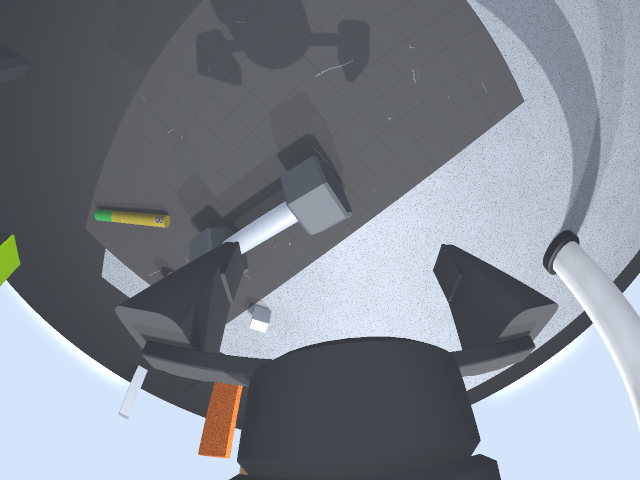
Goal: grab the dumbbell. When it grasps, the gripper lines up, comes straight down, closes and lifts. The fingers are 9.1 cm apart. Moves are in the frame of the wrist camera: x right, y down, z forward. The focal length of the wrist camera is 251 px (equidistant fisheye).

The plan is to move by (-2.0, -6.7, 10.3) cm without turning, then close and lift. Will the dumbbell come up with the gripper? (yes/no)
no

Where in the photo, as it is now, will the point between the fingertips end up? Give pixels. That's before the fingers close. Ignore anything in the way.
(308, 171)
